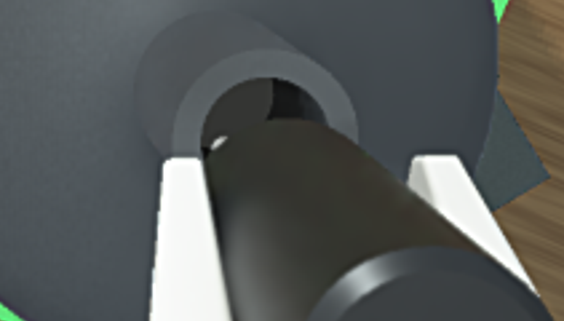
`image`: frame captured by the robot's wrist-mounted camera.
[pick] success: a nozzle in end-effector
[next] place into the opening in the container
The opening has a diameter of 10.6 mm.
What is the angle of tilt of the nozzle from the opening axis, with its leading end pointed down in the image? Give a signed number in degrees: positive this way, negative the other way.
0
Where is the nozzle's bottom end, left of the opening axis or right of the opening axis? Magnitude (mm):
Left, 3.7 mm
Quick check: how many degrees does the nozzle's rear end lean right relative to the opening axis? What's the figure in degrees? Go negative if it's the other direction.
0
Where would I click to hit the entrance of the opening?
(265, 141)
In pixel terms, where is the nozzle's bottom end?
(224, 149)
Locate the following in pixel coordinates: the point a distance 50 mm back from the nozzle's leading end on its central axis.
(367, 312)
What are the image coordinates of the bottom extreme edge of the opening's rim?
(264, 204)
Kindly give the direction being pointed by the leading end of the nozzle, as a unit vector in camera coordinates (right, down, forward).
[0.01, -0.10, 1.00]
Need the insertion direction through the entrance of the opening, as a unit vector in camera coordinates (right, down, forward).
[0.01, -0.10, 1.00]
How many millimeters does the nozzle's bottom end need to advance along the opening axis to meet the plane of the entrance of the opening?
Unclear from nearly end-on: probably 0 to 10 mm. A look from the side would settle it.
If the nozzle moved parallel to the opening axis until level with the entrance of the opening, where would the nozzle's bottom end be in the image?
(219, 144)
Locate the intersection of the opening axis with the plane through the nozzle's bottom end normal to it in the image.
(270, 146)
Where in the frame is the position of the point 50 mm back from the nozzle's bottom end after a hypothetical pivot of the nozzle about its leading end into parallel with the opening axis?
(367, 312)
